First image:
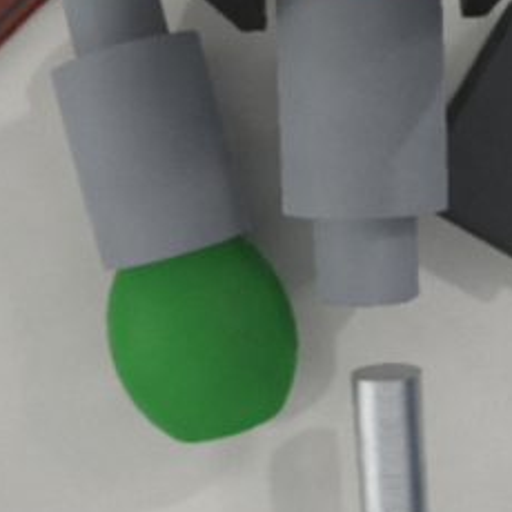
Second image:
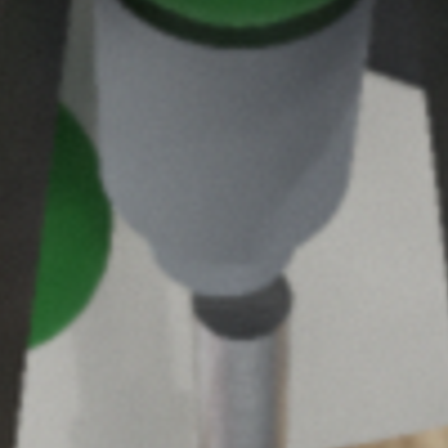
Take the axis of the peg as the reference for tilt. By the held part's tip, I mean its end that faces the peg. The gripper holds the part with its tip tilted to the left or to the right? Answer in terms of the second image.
The tip is tilted to the left.
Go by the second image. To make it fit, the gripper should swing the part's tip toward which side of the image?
Right
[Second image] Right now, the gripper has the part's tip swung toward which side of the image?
Left
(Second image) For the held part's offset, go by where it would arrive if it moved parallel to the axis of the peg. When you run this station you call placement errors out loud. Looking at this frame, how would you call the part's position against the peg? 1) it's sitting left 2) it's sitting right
1
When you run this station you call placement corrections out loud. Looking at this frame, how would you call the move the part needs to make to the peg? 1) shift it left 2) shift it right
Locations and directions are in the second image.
2
